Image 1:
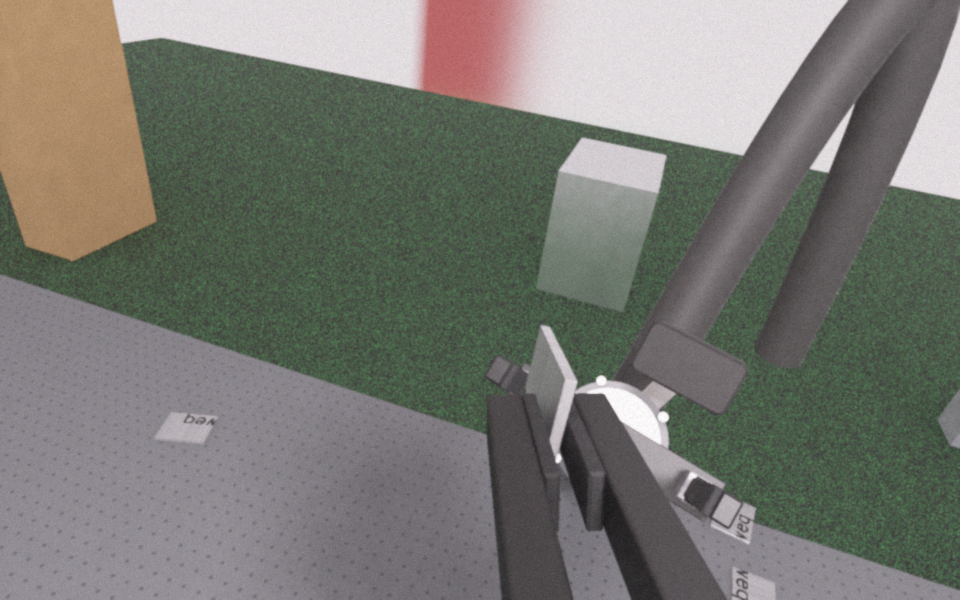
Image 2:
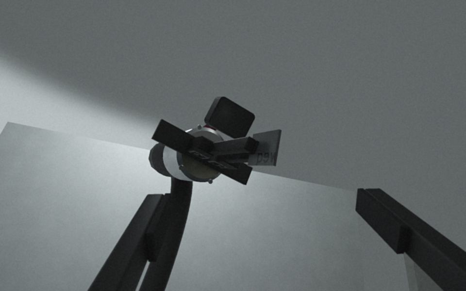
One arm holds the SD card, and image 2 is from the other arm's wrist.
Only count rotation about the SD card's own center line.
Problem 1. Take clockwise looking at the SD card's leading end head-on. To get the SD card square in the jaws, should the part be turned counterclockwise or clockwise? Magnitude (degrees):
Clockwise, 13 deg
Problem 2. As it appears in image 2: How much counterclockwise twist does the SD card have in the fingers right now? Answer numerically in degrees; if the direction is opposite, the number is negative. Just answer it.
13
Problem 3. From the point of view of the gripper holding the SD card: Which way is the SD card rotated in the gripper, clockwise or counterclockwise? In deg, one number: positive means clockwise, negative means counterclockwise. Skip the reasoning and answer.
13
